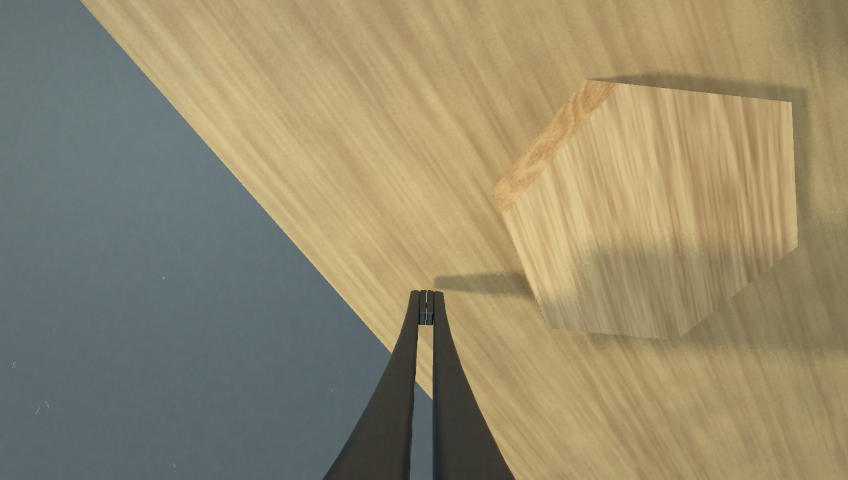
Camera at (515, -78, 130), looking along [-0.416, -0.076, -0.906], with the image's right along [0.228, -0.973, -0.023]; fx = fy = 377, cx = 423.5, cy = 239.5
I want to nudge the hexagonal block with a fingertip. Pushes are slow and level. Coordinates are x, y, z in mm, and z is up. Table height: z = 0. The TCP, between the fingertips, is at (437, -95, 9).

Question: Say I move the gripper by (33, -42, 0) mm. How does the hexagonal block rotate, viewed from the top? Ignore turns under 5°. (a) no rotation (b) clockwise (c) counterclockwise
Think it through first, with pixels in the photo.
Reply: The push goes from (426, 295) to (564, 241).
In the photo, it goes mostly right.
The center of mass is at (632, 215). Projected to the push's height, it's at (627, 212).
The push's line passes through the center of mass.
Pushing right, through the center of mass, slides it with almost no turn.
Answer: a

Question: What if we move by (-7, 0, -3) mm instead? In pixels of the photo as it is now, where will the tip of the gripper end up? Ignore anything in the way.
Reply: (422, 305)

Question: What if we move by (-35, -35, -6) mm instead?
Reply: (485, 369)

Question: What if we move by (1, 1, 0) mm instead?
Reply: (423, 293)
